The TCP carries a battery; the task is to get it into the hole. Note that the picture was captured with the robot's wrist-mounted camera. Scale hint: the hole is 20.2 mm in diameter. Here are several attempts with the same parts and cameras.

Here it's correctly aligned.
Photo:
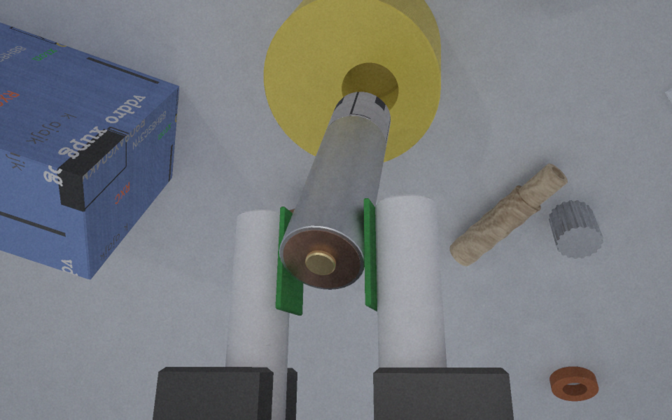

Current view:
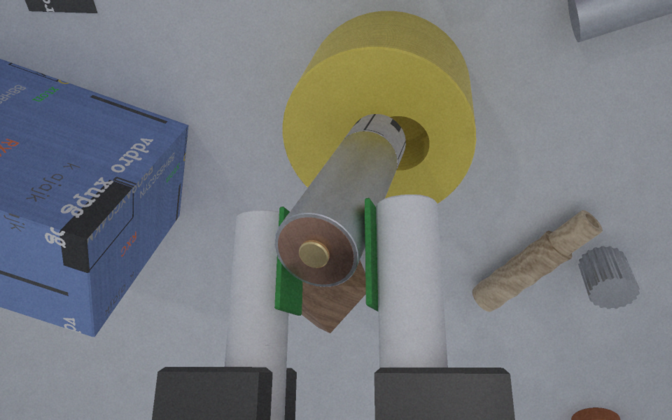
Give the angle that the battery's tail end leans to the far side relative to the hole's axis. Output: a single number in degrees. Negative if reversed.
-8
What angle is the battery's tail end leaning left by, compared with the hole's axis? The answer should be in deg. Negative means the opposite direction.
7
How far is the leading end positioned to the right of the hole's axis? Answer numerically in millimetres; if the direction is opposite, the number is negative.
-7
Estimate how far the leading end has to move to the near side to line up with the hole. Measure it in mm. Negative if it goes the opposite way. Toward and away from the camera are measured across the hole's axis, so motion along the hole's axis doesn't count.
-1
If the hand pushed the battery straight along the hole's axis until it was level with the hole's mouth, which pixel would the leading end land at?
[378, 138]

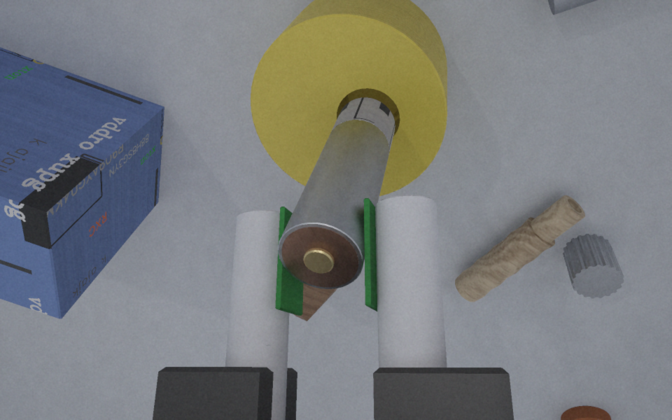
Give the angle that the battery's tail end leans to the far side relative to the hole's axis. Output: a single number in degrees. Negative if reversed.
-1
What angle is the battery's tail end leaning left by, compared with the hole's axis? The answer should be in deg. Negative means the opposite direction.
1
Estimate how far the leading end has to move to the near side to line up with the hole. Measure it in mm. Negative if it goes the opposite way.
2
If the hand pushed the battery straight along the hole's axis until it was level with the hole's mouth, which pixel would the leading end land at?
[366, 124]
